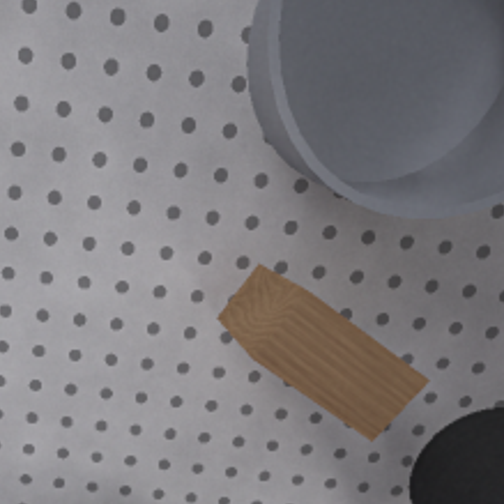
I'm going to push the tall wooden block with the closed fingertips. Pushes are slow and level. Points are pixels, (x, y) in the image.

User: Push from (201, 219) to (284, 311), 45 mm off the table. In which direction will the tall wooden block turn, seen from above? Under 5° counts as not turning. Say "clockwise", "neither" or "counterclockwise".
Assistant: neither
